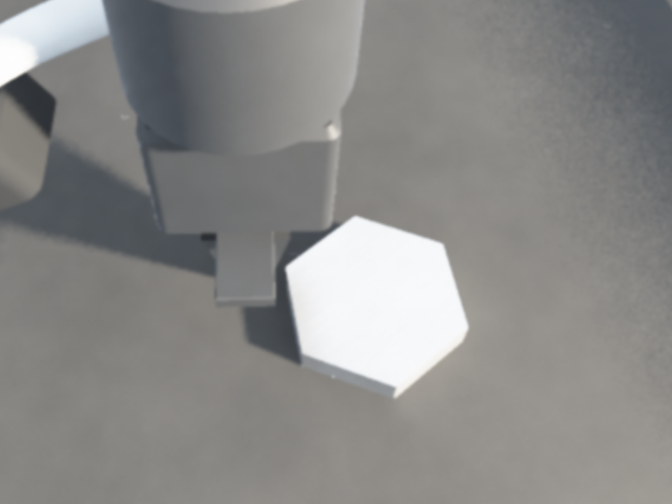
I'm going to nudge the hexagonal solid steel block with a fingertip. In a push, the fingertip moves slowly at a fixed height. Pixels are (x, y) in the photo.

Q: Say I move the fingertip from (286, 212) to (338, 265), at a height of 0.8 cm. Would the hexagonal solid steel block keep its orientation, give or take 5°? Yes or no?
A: Yes
